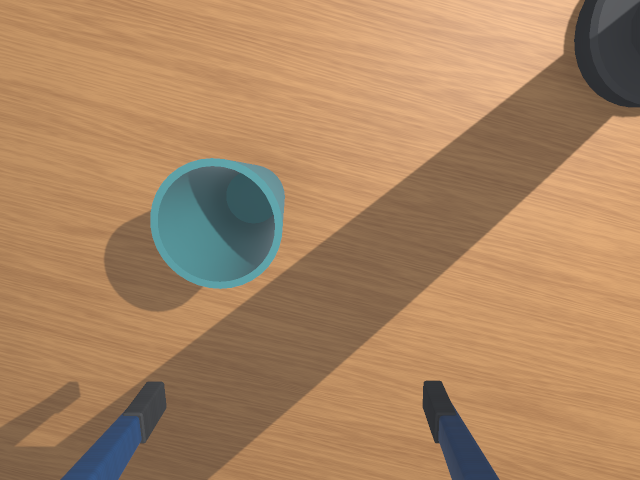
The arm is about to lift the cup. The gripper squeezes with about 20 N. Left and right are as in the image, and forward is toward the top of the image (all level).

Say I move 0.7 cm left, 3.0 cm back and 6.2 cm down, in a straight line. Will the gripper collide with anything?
No.

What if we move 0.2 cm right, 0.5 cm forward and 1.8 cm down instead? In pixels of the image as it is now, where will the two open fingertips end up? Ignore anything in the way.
[187, 357] and [419, 356]

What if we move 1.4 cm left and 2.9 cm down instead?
[156, 353] and [371, 352]
